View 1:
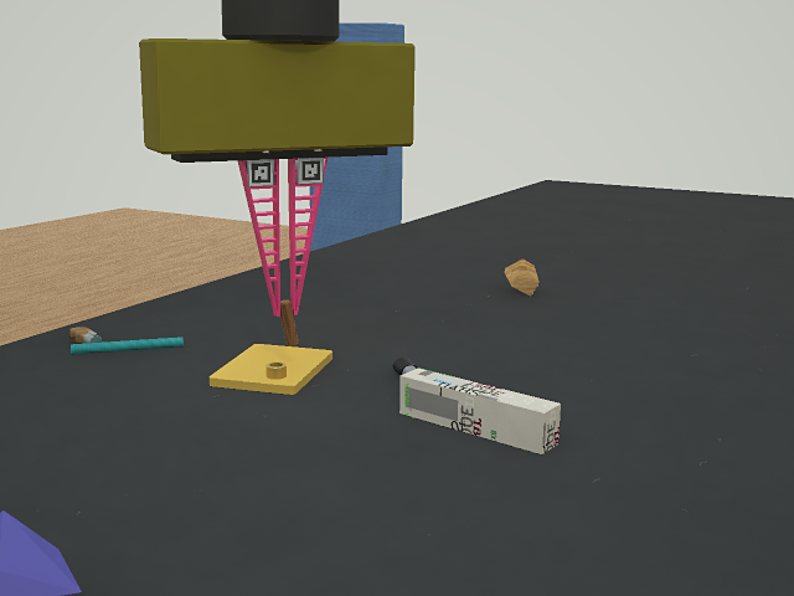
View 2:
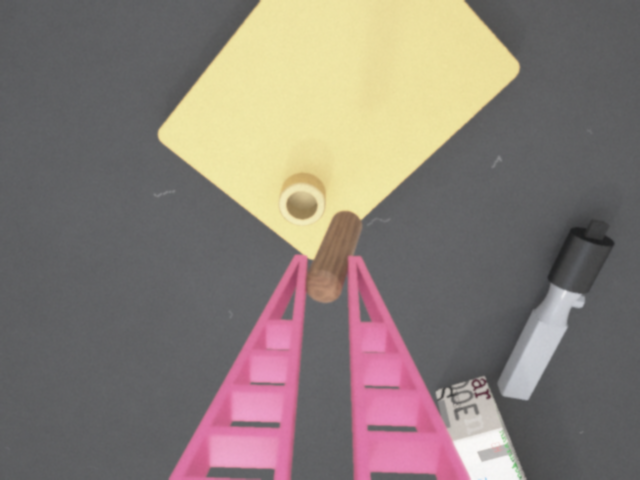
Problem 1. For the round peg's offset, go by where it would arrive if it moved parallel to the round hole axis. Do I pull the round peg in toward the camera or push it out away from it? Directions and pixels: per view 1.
Pull it in toward the camera, 5.3 mm.

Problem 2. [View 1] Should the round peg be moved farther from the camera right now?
No

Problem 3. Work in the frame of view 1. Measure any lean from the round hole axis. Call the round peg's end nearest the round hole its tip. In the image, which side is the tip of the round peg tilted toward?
Right

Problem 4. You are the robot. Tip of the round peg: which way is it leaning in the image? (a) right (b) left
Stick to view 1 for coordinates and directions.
a

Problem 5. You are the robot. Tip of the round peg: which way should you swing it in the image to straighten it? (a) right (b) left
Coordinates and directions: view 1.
b

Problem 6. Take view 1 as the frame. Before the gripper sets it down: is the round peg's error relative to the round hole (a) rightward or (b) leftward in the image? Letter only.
a

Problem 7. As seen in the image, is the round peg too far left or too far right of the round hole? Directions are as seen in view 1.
Too far right

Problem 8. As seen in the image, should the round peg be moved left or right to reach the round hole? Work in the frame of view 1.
Left

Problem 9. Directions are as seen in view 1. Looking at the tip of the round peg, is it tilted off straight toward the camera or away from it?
Away
